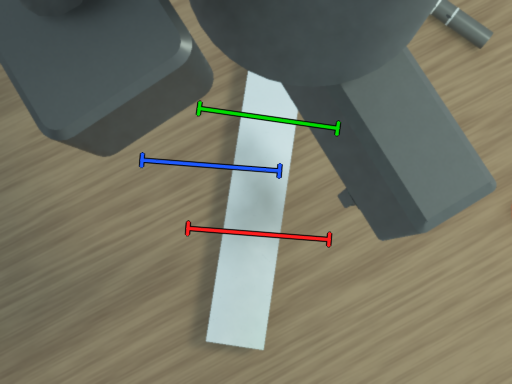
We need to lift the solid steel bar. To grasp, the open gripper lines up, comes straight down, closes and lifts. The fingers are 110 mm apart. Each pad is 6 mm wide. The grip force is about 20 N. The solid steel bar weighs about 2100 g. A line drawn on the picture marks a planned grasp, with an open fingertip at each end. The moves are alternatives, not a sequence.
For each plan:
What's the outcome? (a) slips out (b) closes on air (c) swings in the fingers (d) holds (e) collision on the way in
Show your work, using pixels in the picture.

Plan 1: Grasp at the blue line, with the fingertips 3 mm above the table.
Open fingertips: [142, 160] and [279, 170]
Way in: a finger hits the solid steel bar at [289, 162].
Answer: e

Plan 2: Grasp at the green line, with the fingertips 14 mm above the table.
Open fingertips: [199, 108] and [337, 128]
Way in: clear.
The fingers overlap it by 9 mm from their tips.
Width at the pads: 42 mm
Once gripped, the pads press on it head-on.
Weight: about 2100 g
Center of mass: [261, 165], 37 mm horizontally from the middle of where it's gripped
That's more twist than the pads can resist.
Answer: c
